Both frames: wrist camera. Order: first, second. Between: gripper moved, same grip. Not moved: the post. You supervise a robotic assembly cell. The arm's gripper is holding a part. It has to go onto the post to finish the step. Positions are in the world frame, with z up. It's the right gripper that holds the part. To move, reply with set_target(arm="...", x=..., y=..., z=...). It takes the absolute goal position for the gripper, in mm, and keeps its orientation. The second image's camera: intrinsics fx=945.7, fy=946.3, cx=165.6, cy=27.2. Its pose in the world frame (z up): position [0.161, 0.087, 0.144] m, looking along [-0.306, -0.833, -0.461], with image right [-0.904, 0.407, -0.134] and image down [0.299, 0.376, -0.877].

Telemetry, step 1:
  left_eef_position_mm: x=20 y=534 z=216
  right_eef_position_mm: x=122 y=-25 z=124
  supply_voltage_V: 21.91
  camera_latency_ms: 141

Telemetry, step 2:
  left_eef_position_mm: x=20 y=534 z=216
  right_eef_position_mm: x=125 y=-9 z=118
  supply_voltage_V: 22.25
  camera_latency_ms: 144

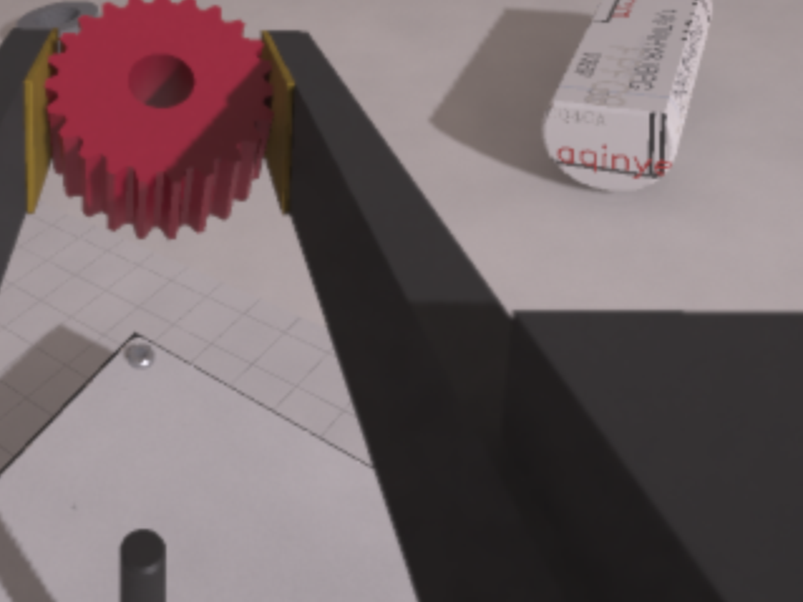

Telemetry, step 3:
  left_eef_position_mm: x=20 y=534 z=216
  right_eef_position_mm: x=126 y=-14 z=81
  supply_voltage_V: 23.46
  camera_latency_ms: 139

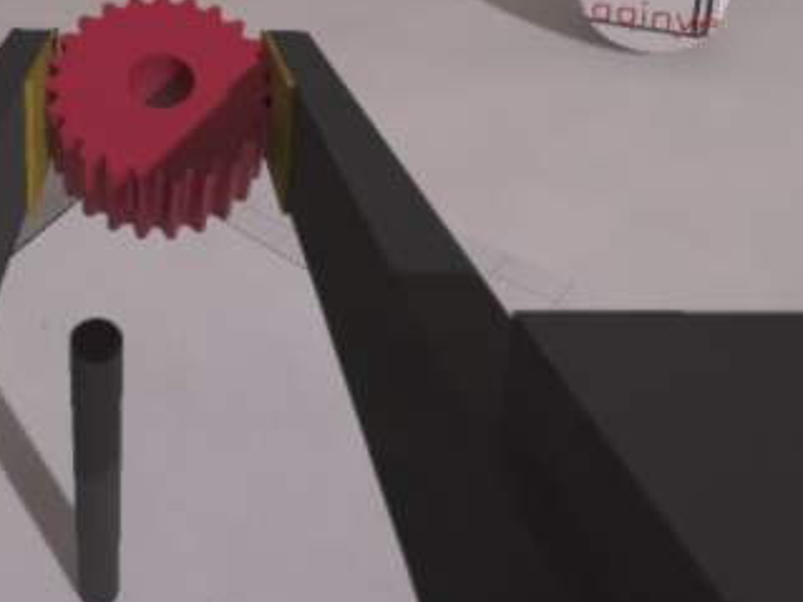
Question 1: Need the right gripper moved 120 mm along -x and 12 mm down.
set_target(arm="right", x=6, y=-14, z=69)
